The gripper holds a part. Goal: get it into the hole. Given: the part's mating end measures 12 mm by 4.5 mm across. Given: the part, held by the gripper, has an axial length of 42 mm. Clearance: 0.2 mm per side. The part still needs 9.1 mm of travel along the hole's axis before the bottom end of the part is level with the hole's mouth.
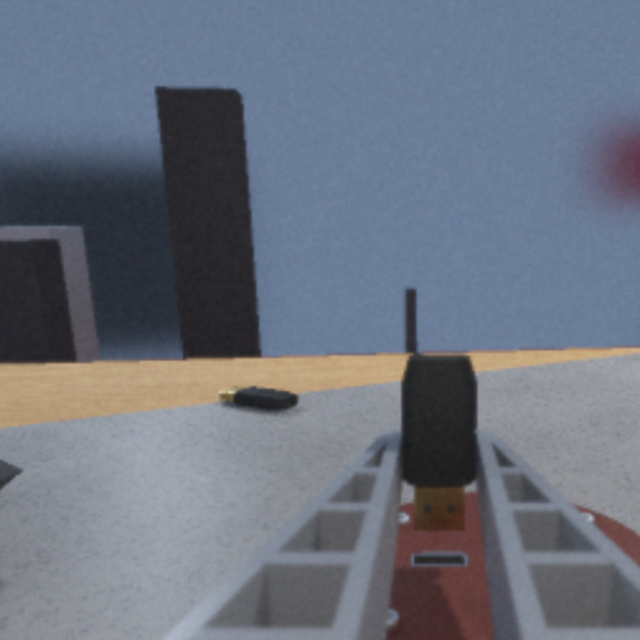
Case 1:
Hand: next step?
It's lined up and straight, so guide it straight in.
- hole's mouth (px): [439, 559]
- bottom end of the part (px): [439, 526]
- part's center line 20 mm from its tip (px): [439, 449]
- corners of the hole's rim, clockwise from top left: [414, 554], [463, 554], [464, 565], [413, 565]
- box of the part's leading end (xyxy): [414, 522, 464, 531]
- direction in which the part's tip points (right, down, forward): [0.00, 0.97, 0.24]
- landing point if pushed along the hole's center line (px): [439, 560]
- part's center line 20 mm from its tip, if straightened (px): [439, 449]
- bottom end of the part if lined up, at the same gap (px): [439, 526]
